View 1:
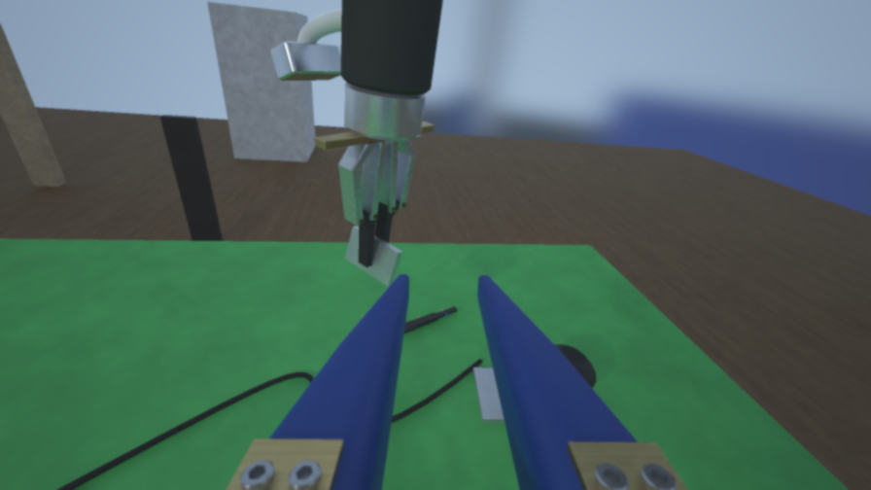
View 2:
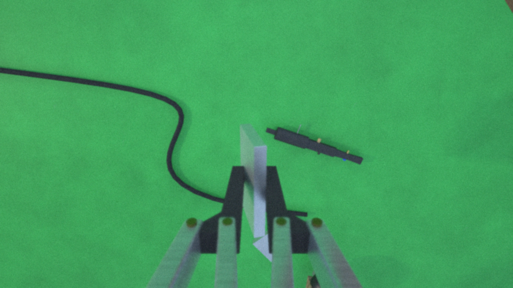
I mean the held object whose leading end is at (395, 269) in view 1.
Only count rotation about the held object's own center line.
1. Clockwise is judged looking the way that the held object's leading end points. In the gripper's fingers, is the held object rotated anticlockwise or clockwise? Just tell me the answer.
Anticlockwise
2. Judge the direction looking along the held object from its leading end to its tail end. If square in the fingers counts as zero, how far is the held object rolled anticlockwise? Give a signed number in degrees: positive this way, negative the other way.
-15
